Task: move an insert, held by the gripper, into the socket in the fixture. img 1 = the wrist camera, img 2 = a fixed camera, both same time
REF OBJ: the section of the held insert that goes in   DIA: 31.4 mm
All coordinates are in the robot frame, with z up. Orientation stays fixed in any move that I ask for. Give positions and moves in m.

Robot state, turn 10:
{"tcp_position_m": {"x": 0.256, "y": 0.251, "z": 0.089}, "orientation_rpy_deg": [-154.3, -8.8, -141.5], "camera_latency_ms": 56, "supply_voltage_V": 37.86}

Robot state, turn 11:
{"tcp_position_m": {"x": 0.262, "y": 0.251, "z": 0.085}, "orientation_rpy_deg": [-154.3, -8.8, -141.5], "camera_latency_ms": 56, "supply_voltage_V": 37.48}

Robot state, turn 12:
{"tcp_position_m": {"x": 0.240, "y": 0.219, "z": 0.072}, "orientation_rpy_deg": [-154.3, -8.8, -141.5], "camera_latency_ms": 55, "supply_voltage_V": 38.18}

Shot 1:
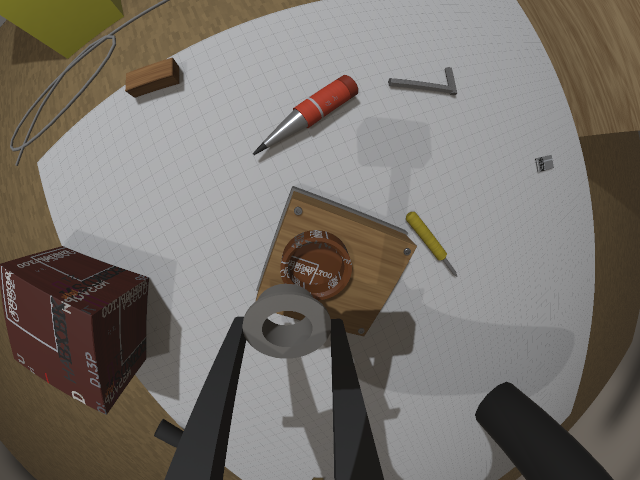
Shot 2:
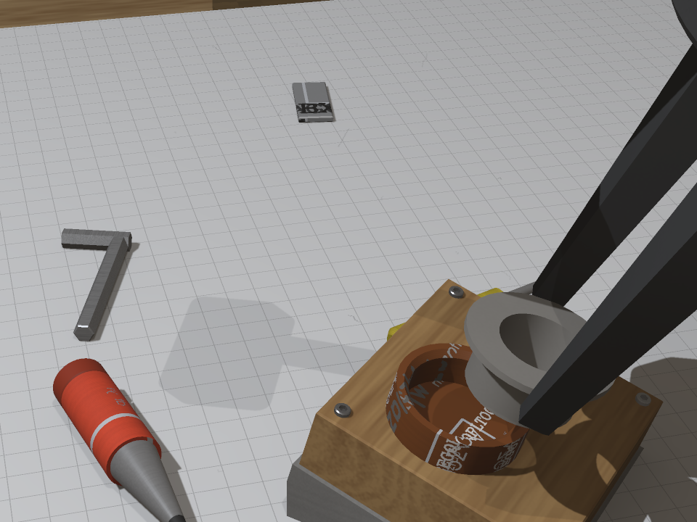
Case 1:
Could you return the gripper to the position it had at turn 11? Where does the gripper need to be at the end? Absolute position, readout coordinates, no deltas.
{"x": 0.262, "y": 0.251, "z": 0.085}
